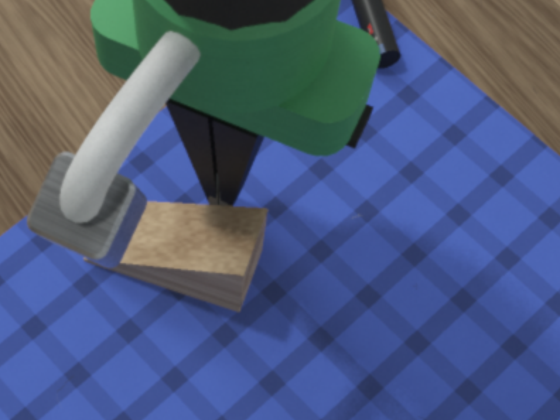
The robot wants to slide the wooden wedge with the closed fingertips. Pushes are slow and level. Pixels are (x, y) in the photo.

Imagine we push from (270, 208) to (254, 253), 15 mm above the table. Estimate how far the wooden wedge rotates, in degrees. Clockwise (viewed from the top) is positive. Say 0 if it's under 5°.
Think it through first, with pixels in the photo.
In the photo, it goes mostly down.
The center of mass is at (195, 250).
The push's line passes right of the center of mass.
Pushing down, right of the center of mass, turns it clockwise.
Answer: 23
